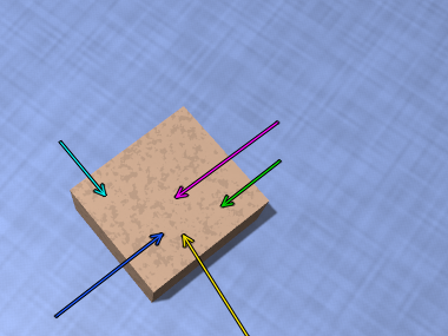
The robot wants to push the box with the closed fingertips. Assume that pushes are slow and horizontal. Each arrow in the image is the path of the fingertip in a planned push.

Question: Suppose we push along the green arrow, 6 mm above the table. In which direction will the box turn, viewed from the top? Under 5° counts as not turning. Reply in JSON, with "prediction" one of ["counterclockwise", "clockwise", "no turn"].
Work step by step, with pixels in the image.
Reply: The push goes from (279, 161) to (222, 205).
In the image, it goes mostly left.
The center of mass is at (167, 205). Projected to the push's height, it's at (166, 210).
The push's line passes below the center of mass.
Pushing left, below the center of mass, turns it clockwise.
Answer: {"prediction": "clockwise"}
